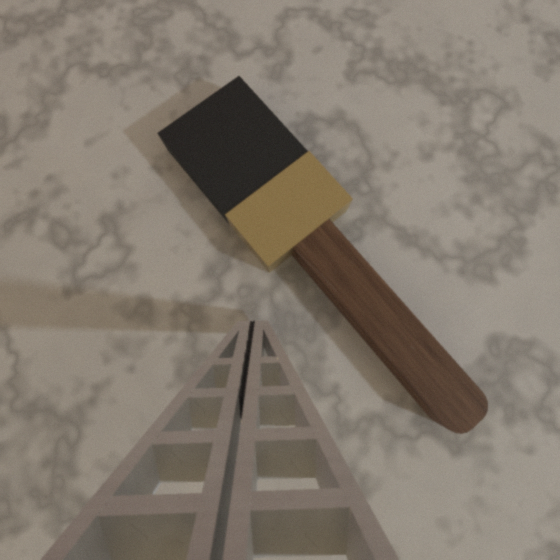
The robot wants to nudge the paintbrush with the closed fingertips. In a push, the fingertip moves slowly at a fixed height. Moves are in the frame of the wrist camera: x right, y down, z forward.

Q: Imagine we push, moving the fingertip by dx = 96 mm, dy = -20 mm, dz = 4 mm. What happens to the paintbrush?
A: It slides, and turns counterclockwise by about 35° (seen from above).
